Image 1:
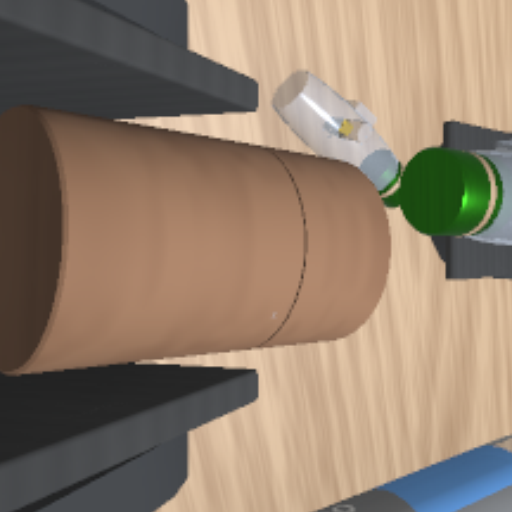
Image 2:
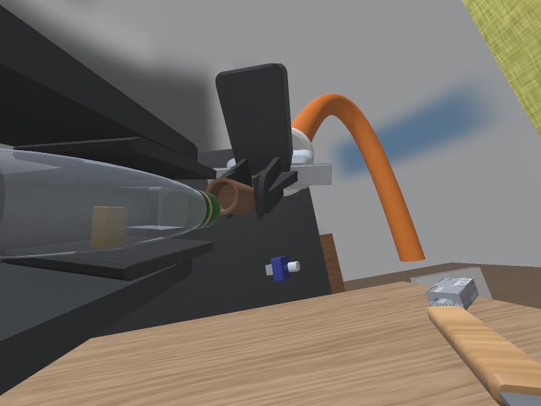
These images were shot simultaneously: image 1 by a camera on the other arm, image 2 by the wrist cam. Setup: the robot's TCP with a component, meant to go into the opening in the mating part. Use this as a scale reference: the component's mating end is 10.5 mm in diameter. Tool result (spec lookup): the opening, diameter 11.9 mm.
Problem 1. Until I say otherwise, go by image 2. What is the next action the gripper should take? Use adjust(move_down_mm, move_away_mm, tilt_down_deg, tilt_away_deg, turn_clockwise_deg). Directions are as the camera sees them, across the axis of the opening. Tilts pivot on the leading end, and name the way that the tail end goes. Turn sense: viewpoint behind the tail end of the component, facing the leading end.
adjust(-5.3, 7.8, 0, 2, 0)
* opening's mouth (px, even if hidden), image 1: [324, 249]
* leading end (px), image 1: [430, 191]
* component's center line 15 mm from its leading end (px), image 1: [501, 196]
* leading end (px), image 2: [204, 209]
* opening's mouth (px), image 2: [221, 195]
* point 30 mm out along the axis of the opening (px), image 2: [160, 185]
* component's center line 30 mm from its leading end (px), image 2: [79, 205]
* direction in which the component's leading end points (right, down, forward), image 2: [0.23, 0.05, 0.97]
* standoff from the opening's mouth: 21.3 mm
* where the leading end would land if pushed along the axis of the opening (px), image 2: [237, 210]
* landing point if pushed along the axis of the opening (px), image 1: [282, 169]

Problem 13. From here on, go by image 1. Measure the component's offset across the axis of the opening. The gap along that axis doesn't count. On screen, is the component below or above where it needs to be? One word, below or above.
above

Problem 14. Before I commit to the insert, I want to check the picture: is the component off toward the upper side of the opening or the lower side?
It's off toward the upper side in the picture.

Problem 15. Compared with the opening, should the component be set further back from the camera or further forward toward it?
Further forward

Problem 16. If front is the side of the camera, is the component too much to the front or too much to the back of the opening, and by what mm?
Too much to the back, 6.7 mm.
